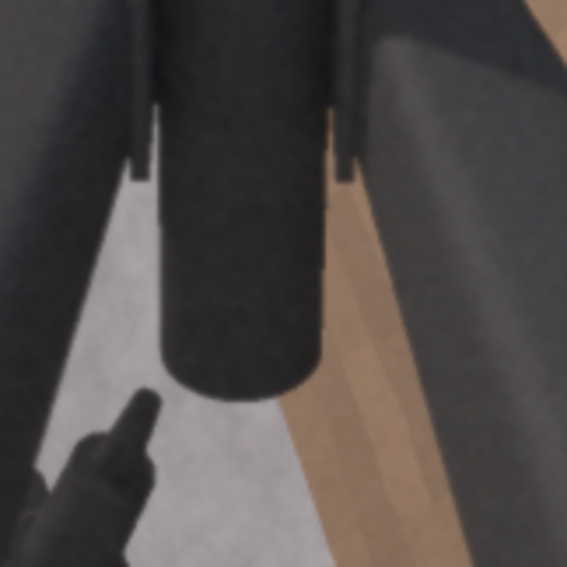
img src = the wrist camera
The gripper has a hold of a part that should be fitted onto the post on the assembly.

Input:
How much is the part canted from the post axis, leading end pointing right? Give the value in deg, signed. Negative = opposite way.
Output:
22

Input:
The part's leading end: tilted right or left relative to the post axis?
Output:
right

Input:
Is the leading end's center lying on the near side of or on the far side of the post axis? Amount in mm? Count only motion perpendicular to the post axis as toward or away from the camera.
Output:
near side, 2.8 mm

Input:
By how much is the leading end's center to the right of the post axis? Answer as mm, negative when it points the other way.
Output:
4.2

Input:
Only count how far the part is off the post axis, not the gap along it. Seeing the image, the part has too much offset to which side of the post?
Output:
The right

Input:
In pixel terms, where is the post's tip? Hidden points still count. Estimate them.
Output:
x=148, y=399

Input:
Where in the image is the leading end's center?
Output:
x=241, y=352

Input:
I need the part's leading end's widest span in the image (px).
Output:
162 px

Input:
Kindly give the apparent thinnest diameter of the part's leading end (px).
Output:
103 px

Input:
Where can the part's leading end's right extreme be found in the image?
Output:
x=319, y=367

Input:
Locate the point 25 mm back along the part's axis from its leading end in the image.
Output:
x=243, y=22

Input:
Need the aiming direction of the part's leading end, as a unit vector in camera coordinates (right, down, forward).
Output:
[-0.02, 0.92, 0.40]

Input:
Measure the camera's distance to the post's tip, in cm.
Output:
14.0 cm

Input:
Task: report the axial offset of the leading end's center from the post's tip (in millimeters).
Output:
10.0 mm

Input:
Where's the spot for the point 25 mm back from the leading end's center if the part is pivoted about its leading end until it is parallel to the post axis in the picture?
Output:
x=391, y=66

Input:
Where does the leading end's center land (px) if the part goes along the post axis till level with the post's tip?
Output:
x=188, y=453

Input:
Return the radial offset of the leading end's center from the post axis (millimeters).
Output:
5.1 mm
